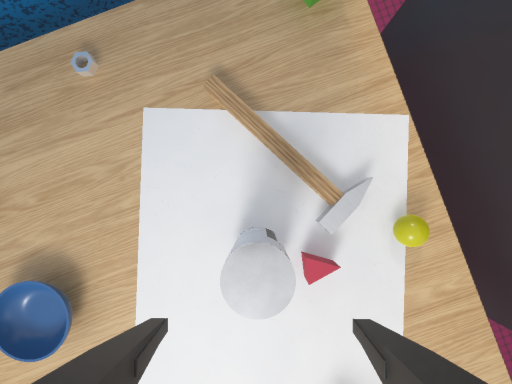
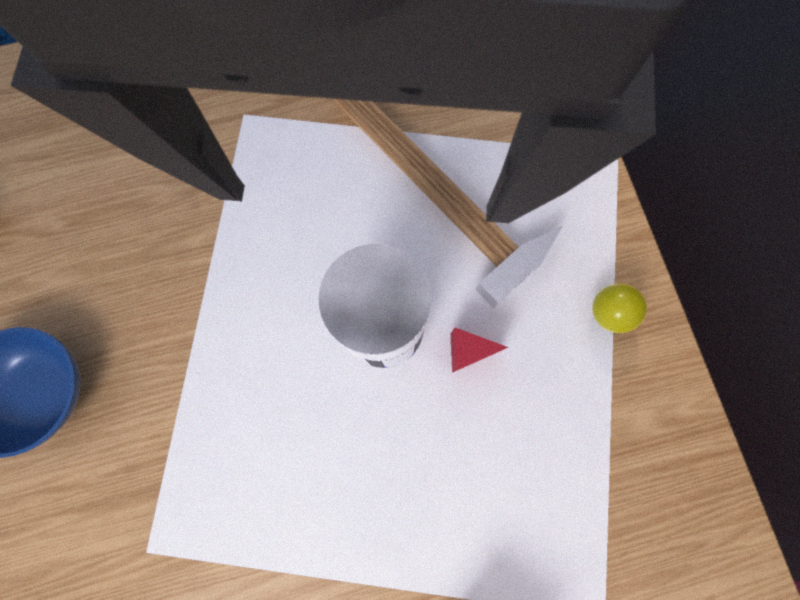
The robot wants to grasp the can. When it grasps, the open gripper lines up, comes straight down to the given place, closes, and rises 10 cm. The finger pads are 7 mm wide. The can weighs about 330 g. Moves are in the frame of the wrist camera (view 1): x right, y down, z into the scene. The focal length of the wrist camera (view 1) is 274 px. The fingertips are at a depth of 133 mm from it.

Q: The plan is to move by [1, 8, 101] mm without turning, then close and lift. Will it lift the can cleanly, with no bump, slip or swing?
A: No

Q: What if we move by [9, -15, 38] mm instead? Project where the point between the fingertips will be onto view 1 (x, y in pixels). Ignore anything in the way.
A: [273, 271]

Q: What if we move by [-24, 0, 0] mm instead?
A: [210, 324]
